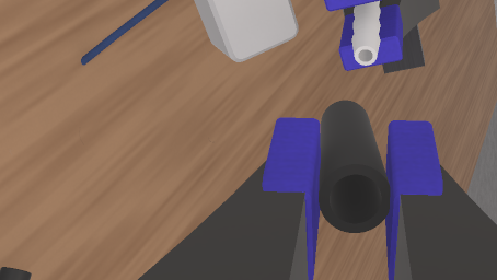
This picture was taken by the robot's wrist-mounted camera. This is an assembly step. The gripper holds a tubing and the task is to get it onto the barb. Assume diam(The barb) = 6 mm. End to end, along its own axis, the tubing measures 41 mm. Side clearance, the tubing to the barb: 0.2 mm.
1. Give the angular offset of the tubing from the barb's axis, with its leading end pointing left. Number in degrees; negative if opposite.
+3
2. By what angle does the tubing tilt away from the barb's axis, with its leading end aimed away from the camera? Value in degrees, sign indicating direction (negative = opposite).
+27
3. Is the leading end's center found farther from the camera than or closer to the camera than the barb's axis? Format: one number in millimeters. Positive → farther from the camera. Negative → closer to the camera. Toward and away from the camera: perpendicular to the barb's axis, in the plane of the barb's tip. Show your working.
Leading end at (345,124), barb at (365,55)
Gap along the axis ≈ 20.4 mm
Pushed straight on, it lands at (349,60)
Its miss has a component of 5.5 px farther from the camera
Scale that way ≈ 4.14 px/mm
Offset = 5.5 / 4.14 = 1.3 mm
Answer: +1.3
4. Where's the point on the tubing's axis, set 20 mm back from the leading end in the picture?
(349,153)
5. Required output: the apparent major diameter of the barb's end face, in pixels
23
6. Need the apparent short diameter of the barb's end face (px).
19
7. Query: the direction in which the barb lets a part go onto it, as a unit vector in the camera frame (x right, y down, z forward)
[0.02, -0.75, 0.66]
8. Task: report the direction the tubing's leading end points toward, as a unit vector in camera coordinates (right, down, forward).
[-0.07, -0.37, 0.93]
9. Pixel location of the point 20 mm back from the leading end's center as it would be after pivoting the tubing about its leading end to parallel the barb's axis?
(340,203)
